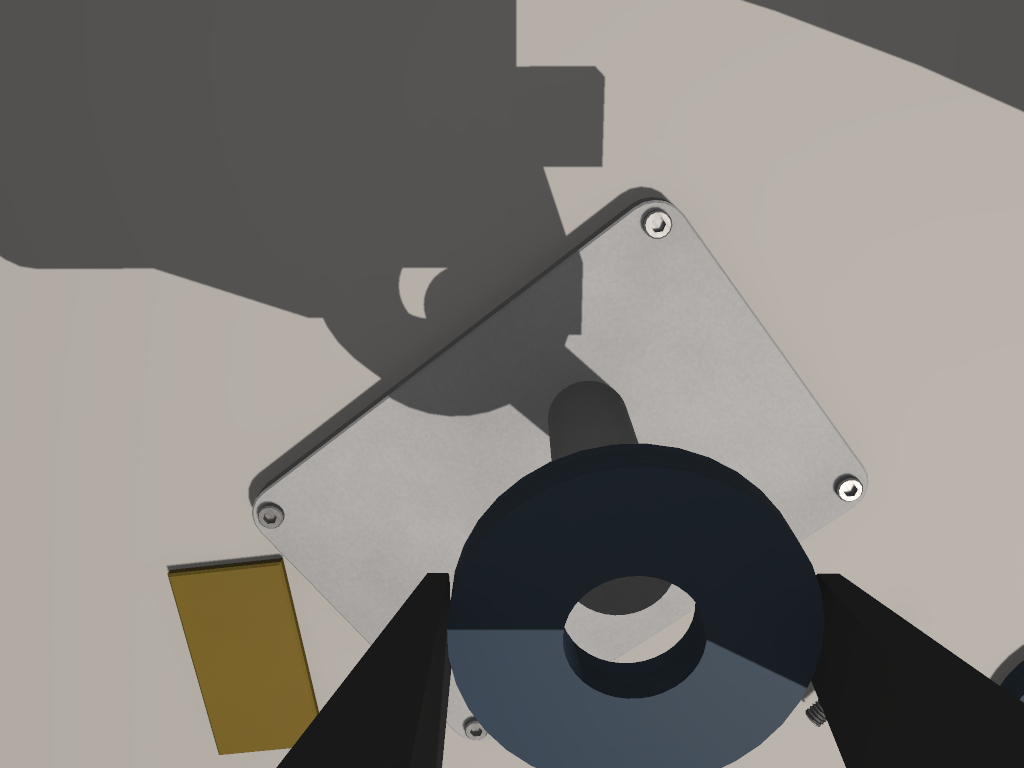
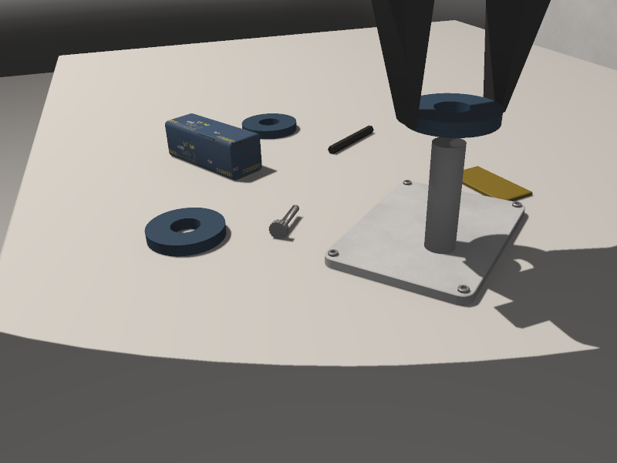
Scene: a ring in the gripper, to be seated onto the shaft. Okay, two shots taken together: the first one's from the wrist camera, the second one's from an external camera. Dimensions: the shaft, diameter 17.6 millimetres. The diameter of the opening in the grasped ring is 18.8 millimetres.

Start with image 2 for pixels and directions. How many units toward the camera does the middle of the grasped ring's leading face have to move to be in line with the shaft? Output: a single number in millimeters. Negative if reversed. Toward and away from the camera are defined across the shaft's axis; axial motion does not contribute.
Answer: -0.1
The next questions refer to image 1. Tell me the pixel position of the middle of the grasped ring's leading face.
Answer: [627, 606]
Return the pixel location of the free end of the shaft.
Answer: [618, 565]
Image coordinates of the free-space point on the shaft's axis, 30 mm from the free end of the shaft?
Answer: [646, 696]
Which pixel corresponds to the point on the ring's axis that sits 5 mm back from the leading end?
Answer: [632, 627]
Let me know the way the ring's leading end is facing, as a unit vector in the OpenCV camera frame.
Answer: [0.01, -0.32, 0.95]
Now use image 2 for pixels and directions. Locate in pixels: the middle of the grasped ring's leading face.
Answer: [451, 121]
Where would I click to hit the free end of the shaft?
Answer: [449, 142]
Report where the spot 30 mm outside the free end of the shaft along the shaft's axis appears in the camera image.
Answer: [454, 84]
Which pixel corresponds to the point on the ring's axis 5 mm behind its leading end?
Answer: [451, 112]
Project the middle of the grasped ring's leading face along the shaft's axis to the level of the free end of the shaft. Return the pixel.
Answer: [449, 142]
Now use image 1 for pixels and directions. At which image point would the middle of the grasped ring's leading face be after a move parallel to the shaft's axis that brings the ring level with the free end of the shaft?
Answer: [618, 564]
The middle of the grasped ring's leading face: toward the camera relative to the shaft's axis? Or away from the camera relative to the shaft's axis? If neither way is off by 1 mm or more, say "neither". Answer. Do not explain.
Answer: neither
